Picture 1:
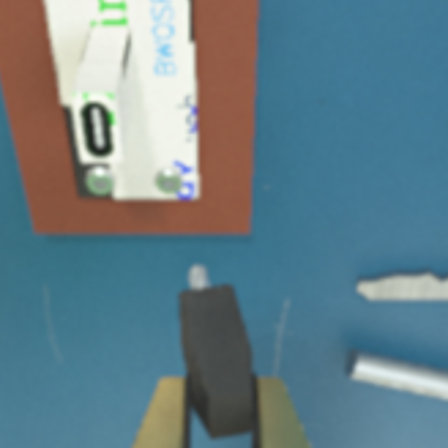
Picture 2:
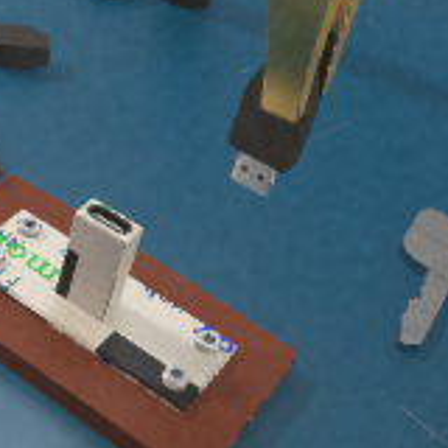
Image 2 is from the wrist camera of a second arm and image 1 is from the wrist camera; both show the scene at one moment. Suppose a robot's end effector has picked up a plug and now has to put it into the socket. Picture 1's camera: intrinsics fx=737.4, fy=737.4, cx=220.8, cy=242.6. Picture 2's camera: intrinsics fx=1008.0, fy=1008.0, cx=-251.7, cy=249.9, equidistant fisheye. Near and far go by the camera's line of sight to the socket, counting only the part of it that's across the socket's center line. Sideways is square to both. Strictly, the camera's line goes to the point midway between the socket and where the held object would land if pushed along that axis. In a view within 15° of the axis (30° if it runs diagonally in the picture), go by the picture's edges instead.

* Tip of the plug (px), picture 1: (198, 284)
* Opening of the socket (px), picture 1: (97, 130)
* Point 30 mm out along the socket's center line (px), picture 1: (65, 268)
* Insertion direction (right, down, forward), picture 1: [0.00, -0.67, 0.74]
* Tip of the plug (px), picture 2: (248, 186)
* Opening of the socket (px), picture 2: (109, 219)
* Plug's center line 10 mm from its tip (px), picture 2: (266, 140)
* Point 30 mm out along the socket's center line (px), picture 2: (144, 91)
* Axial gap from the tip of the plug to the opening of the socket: 13 mm
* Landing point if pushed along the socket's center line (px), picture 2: (230, 235)
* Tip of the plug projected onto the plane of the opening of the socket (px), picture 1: (200, 231)
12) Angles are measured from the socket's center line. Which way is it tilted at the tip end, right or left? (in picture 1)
left
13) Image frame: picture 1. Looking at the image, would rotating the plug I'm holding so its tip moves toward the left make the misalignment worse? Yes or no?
Yes
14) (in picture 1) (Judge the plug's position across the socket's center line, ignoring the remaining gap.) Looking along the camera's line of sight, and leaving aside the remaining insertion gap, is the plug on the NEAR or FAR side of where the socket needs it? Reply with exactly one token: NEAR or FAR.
FAR
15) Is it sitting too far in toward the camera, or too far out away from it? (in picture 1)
Too far out away from it
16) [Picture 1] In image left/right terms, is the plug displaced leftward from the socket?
No
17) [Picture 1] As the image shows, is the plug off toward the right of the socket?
Yes
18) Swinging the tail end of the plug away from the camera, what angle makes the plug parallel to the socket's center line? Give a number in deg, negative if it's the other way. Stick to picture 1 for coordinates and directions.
+3
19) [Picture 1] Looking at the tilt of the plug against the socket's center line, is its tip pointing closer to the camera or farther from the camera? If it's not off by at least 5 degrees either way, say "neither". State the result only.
neither
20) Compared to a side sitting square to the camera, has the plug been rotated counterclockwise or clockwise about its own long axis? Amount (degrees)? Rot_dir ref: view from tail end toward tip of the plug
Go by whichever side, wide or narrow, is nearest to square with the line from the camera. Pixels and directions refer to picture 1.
Clockwise, 9 degrees
